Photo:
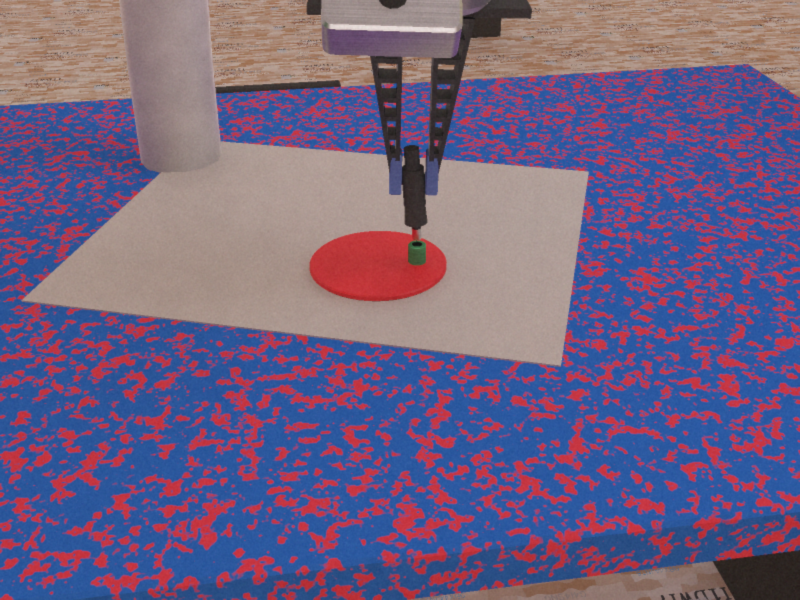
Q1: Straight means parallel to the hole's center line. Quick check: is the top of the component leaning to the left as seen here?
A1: Yes.
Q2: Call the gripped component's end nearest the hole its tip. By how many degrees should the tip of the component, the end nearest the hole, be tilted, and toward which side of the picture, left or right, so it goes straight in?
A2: 3.3° to the left
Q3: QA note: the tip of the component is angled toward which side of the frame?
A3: Right
